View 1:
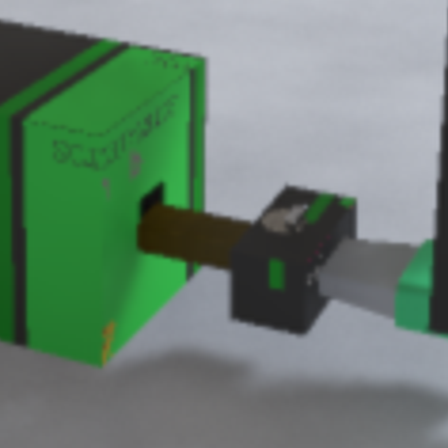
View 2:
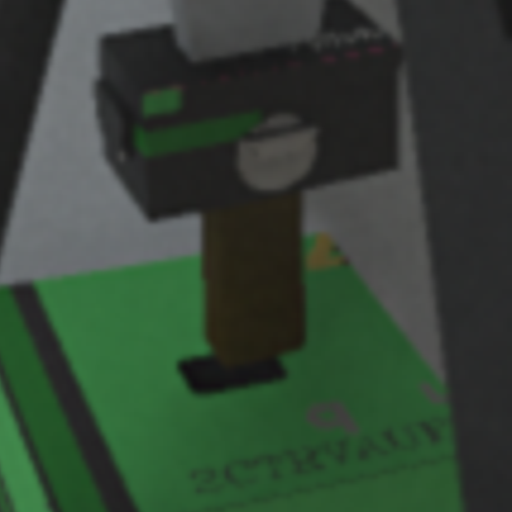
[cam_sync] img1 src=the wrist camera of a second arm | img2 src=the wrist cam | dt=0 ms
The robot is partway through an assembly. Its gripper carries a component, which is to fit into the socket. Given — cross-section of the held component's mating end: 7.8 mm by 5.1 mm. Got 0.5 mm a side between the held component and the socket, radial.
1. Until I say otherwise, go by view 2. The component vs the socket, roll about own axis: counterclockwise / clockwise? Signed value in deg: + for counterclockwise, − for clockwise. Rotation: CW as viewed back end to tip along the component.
3

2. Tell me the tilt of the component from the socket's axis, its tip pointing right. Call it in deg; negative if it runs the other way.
1

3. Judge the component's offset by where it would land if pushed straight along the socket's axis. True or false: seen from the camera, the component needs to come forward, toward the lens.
True

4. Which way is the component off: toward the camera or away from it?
Away from the camera, 3 mm.
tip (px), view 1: (148, 227)
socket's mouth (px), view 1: (151, 206)
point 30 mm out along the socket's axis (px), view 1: (333, 247)
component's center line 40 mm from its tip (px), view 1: (397, 279)
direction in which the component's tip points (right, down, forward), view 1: [-0.92, -0.13, 0.37]
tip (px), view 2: (255, 344)
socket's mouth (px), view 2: (231, 369)
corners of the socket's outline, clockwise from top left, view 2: (172, 360), (268, 342), (292, 379), (193, 398)
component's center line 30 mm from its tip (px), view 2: (247, 40)
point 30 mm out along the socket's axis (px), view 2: (227, 62)
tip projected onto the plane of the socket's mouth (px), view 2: (255, 351)
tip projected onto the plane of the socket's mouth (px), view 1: (143, 225)
